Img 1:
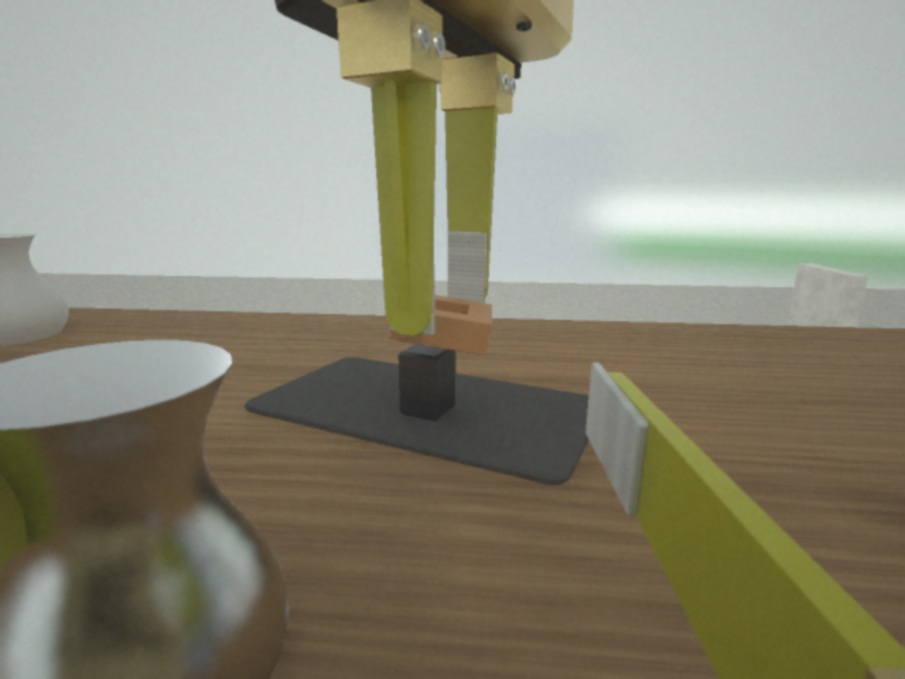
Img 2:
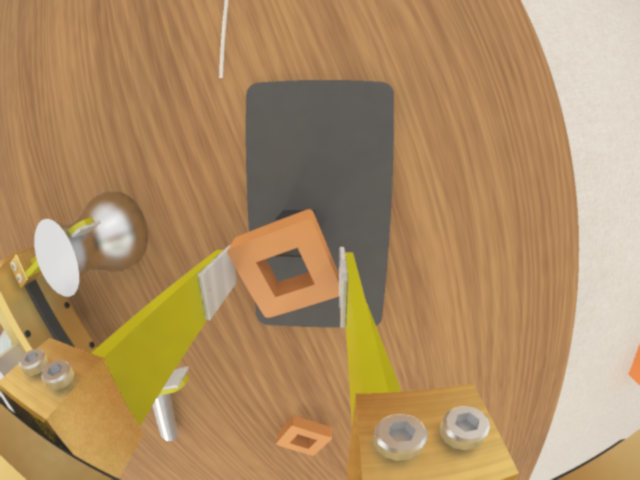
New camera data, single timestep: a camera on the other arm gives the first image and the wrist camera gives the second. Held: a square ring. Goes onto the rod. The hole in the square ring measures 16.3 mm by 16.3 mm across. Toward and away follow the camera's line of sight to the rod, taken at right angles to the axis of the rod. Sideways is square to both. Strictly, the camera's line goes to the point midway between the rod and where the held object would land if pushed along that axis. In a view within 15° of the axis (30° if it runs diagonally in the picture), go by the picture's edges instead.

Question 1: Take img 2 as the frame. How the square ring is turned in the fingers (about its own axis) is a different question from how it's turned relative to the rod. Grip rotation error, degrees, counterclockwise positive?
+20.8°

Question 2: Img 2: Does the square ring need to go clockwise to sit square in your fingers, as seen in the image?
Yes

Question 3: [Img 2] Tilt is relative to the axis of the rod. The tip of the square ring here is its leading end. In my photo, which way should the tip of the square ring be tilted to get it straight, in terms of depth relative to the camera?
Away from the camera

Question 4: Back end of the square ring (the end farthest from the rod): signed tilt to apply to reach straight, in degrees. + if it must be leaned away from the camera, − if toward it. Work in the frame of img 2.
-5.8°

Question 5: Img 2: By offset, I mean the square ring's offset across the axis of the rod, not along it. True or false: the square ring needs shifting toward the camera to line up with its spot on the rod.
True

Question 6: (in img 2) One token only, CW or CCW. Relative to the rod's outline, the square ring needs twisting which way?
CW

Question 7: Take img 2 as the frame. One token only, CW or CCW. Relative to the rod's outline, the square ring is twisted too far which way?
CCW

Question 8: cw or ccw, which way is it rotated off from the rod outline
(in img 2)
ccw

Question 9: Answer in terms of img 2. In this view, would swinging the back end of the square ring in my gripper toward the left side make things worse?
No

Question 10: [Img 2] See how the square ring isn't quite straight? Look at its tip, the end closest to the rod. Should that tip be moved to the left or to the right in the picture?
Right
